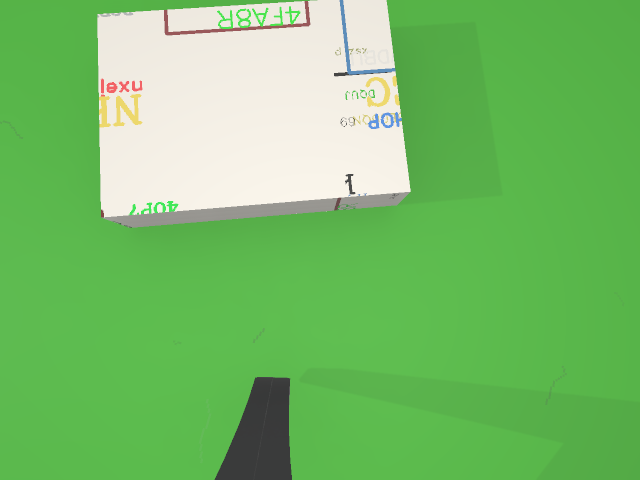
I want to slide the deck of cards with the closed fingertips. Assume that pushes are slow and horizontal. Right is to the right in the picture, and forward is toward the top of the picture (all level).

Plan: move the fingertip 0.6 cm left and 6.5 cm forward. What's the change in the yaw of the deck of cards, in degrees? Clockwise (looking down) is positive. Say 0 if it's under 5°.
0

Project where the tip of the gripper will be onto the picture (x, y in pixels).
(258, 174)

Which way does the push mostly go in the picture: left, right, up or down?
up
